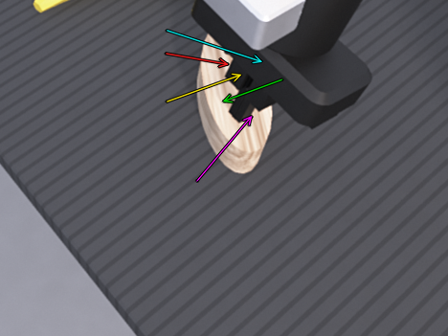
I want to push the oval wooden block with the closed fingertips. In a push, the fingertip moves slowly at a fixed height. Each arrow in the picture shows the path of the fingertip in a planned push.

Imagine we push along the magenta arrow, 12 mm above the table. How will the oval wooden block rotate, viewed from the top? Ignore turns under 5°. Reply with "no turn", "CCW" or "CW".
CCW
